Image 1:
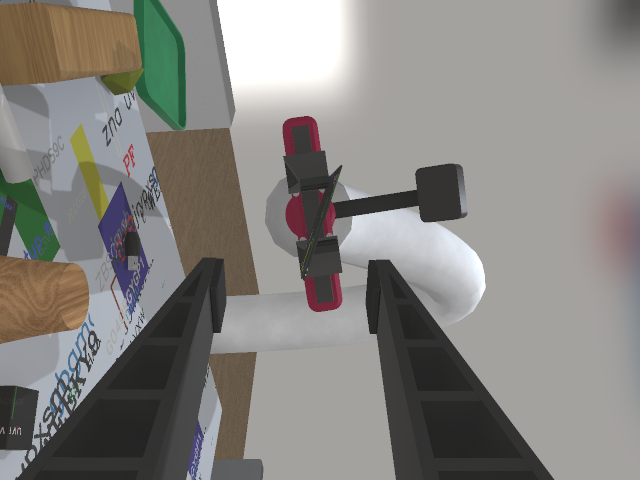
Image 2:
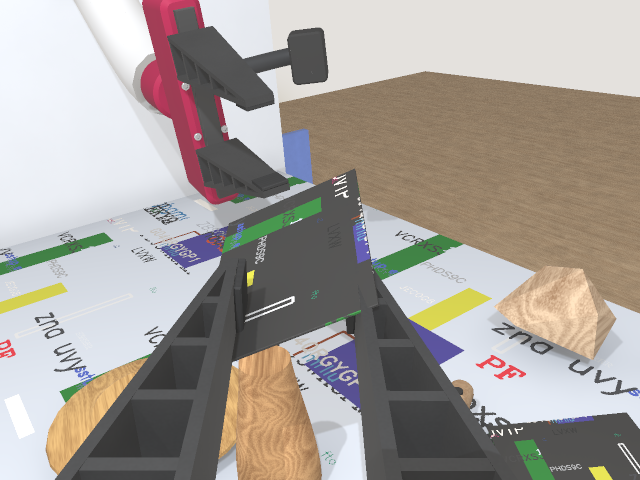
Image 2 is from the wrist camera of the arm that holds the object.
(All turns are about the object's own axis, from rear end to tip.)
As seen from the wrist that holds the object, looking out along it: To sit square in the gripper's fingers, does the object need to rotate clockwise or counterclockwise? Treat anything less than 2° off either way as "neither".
Clockwise
